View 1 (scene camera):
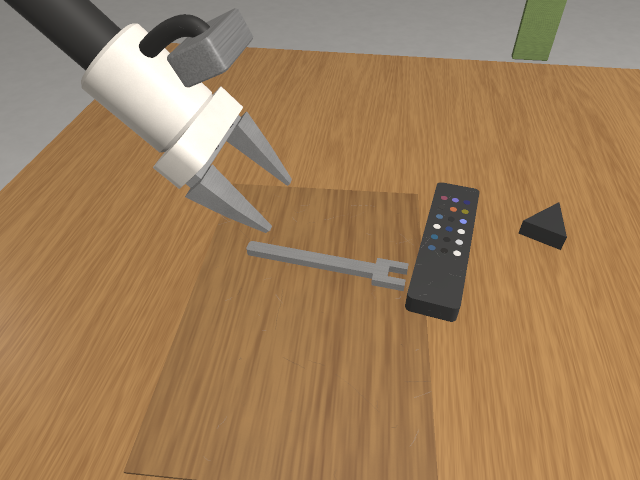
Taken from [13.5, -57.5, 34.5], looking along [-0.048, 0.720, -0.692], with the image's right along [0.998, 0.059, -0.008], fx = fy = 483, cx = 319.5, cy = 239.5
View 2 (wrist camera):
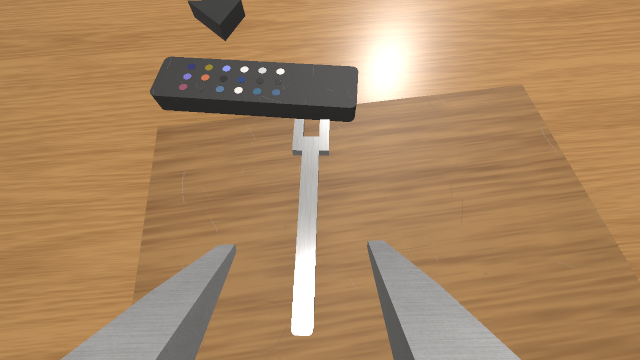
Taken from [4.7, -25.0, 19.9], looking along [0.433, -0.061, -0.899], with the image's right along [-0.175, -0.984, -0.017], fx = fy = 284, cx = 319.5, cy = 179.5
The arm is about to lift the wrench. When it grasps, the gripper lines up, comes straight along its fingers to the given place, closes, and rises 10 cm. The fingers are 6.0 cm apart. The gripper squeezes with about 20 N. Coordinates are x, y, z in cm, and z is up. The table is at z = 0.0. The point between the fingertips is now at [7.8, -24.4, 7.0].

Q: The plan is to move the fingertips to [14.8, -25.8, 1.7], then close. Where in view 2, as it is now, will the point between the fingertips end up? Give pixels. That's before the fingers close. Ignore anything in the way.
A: [311, 164]

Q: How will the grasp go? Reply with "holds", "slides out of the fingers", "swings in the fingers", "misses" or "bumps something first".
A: misses

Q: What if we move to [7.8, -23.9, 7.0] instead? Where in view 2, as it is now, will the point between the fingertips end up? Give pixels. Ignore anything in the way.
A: [290, 247]

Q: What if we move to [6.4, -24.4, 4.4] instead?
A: [309, 284]

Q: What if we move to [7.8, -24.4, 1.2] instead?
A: [308, 266]

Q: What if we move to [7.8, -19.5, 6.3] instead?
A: [197, 268]

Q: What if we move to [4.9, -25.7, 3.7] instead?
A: [338, 310]

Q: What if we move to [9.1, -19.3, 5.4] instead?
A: [201, 245]

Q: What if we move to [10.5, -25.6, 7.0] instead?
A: [316, 188]
